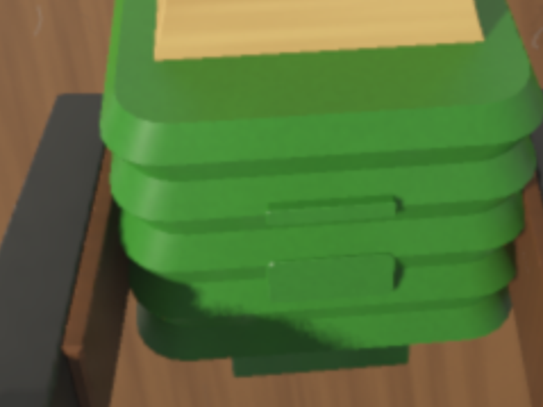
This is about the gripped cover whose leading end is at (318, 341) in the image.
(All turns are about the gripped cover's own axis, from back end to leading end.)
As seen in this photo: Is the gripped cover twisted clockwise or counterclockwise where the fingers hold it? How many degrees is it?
counterclockwise, 4 deg
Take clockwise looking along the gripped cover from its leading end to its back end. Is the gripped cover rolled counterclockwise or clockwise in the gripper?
clockwise
